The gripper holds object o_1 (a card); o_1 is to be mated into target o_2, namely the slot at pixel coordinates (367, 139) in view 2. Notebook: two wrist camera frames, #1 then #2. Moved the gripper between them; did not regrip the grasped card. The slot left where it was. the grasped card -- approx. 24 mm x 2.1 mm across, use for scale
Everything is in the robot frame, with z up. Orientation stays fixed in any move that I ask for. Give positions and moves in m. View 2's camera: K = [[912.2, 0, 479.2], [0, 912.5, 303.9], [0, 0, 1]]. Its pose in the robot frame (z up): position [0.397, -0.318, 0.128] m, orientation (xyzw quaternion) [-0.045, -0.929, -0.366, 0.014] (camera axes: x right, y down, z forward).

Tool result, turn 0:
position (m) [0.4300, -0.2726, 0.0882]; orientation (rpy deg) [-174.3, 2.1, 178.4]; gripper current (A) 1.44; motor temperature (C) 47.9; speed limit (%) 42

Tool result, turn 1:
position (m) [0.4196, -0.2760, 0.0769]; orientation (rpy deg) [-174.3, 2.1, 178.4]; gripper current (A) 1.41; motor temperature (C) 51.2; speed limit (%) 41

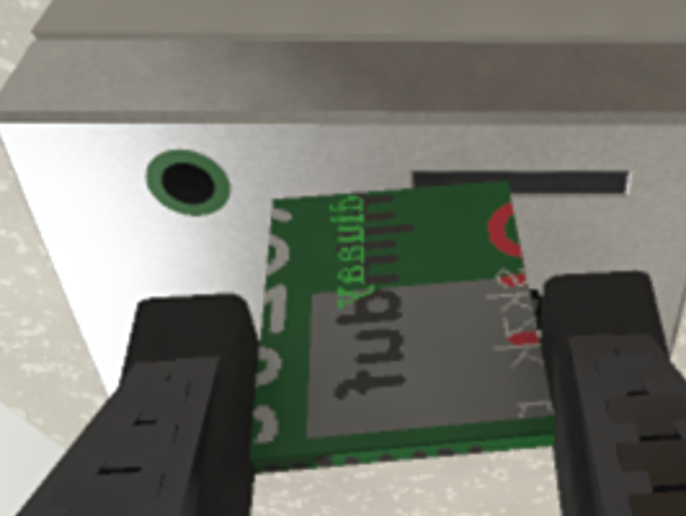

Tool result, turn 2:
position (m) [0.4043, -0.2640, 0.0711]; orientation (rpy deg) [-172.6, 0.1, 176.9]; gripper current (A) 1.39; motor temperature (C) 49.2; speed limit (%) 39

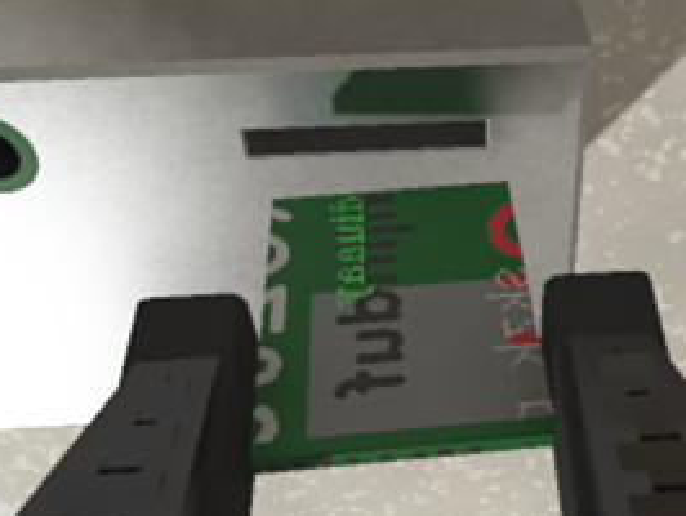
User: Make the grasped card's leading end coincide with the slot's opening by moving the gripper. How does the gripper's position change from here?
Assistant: [0.0021, -0.0037, -0.0053]
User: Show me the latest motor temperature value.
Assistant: 49.2 C
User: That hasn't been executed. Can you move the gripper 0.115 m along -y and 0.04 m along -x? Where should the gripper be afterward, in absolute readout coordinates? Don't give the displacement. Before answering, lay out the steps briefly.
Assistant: Now at [0.4043, -0.2640, 0.0711]
Move by [-0.0400, -0.1150, 0.0000]
x: 0.4043 - 0.0400 = 0.3643
y: -0.2640 - 0.1150 = -0.3790
z: 0.0711 + 0.0000 = 0.0711
So: [0.3643, -0.3790, 0.0711]
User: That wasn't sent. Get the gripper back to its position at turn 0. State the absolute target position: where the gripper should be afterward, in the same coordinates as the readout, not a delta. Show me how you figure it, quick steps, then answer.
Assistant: Now at [0.4043, -0.2640, 0.0711]
Move by [0.0257, -0.0086, 0.0171]
x: 0.4043 + 0.0257 = 0.4300
y: -0.2640 - 0.0086 = -0.2726
z: 0.0711 + 0.0171 = 0.0882
So: [0.4300, -0.2726, 0.0882]
